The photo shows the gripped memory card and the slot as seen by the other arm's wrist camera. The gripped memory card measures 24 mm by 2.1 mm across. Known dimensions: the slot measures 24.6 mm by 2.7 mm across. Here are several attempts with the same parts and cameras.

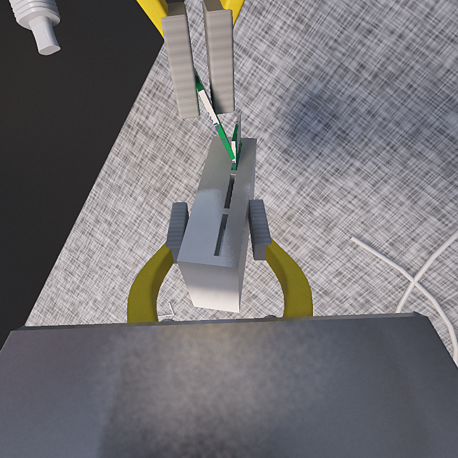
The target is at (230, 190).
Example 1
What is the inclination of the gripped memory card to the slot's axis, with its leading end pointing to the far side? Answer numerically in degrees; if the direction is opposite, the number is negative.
-3
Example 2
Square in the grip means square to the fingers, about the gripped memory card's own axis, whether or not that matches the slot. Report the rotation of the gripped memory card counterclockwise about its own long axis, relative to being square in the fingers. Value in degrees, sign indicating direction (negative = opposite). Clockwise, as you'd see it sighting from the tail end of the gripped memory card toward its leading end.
3
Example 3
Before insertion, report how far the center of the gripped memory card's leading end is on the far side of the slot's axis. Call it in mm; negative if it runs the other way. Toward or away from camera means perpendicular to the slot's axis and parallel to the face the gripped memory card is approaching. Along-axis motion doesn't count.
2.1
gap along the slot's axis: 27.9 mm

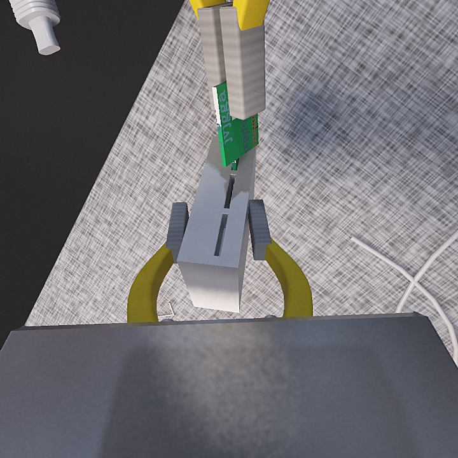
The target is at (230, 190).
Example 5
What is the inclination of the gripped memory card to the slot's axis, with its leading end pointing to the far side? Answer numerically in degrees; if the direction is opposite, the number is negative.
-12
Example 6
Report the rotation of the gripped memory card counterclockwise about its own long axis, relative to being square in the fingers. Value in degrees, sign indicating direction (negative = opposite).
8
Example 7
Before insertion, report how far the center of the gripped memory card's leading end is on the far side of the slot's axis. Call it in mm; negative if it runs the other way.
-3.3
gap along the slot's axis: 26.6 mm

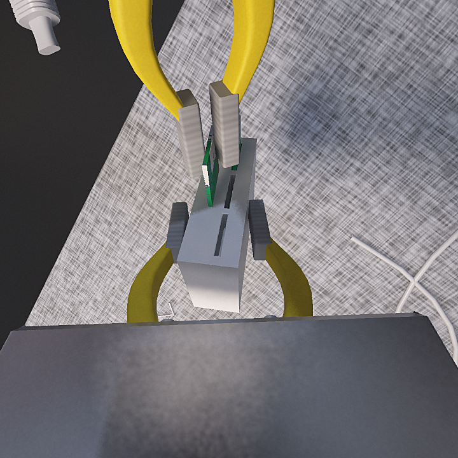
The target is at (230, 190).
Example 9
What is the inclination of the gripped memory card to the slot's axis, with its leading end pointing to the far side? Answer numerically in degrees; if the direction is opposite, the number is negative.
8
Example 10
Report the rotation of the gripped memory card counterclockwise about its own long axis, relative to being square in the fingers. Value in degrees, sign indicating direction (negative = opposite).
-29
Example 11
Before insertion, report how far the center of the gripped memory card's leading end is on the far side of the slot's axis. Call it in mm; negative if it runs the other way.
1.1
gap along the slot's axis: 1.8 mm

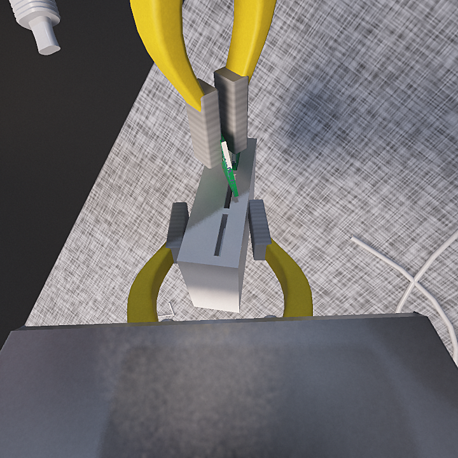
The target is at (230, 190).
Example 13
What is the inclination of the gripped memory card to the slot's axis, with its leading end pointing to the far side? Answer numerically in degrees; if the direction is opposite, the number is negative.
-4
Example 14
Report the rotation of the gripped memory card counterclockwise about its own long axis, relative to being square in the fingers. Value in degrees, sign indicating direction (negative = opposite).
-24
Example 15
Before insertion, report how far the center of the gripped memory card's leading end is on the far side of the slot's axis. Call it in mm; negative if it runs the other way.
1.8
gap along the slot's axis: 4.1 mm

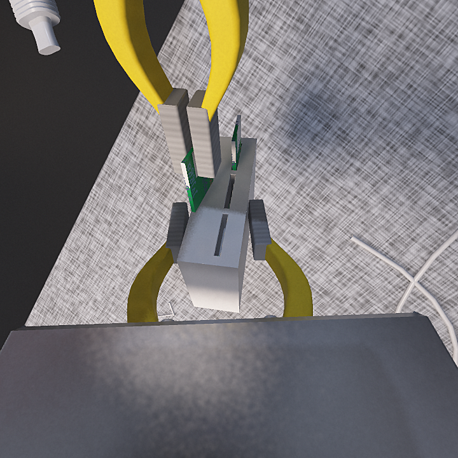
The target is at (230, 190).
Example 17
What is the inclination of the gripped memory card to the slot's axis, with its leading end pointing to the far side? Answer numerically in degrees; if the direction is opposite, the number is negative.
0
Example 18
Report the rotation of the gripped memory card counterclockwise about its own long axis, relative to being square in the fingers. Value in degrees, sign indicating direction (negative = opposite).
-7
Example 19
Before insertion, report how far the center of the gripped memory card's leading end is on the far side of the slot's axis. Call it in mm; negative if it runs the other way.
-3.0
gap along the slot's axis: 1.4 mm

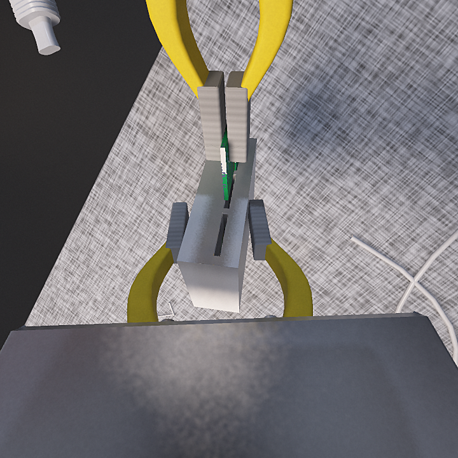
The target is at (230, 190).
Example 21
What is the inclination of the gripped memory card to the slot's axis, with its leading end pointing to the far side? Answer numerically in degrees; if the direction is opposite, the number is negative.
0
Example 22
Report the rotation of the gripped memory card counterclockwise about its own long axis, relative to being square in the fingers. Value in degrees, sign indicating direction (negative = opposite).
0
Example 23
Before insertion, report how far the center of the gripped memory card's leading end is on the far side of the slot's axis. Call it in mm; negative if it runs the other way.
0.0
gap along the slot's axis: 5.4 mm

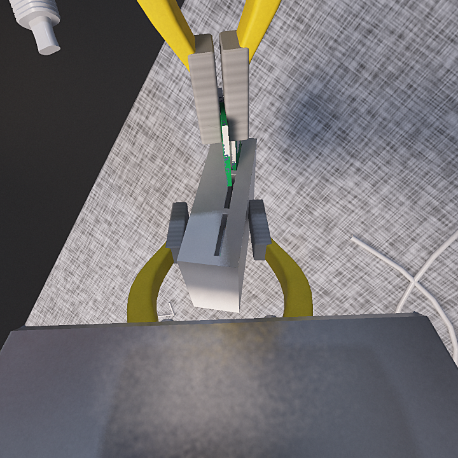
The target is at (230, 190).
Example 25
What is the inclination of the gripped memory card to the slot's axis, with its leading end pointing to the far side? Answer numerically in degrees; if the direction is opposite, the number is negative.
3
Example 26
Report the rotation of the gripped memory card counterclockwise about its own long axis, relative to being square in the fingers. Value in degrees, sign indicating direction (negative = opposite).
0
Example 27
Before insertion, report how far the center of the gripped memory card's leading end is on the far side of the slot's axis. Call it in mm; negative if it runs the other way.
-4.8
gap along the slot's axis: 20.8 mm

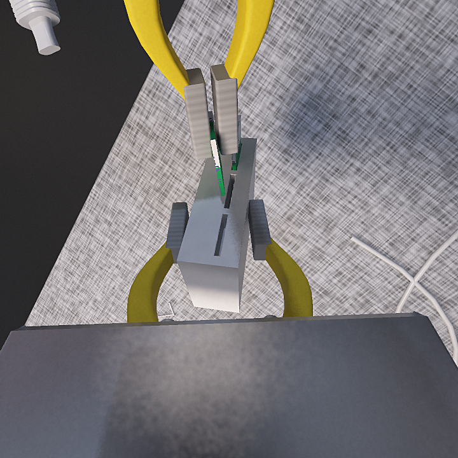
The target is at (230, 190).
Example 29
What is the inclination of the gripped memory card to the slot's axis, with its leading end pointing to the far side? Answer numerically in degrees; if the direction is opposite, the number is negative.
-4
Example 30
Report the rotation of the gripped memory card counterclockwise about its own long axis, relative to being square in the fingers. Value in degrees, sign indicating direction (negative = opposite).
-7
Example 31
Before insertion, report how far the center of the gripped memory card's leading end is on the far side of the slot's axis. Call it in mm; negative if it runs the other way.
1.6
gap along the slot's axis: 6.4 mm
